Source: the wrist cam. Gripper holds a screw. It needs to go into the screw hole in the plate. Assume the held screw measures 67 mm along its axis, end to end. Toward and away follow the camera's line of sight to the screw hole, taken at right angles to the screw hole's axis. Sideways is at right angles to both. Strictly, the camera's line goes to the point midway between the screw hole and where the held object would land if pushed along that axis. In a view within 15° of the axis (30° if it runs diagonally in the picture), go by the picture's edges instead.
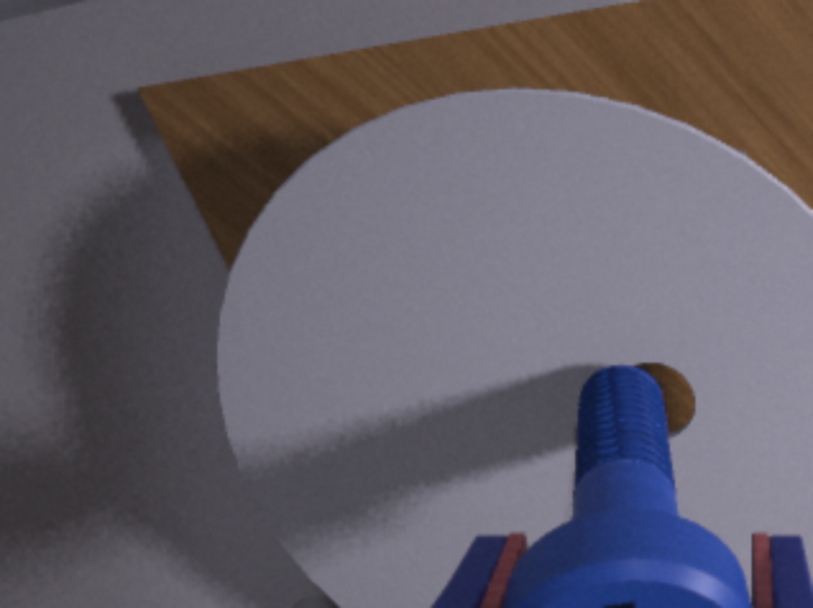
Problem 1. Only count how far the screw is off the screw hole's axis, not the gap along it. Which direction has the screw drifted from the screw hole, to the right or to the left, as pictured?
It has drifted to the left.

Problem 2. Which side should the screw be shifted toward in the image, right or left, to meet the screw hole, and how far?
Right, 5.7 mm

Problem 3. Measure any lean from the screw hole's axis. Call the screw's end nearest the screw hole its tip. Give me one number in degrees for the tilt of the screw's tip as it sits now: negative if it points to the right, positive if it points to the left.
+10°

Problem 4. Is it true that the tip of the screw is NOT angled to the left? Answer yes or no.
no

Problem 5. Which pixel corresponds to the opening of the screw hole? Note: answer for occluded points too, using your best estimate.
[653, 402]

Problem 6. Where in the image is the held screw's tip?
[621, 401]

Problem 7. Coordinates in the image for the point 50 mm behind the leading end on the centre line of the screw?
[627, 575]

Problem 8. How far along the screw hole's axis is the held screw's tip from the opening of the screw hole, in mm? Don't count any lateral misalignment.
3.6 mm

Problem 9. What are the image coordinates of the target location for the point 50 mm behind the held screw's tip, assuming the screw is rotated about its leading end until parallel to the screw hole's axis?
[560, 564]

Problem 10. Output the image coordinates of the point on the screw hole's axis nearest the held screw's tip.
[650, 410]

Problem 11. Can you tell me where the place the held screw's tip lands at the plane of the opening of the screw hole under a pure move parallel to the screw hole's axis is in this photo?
[624, 393]
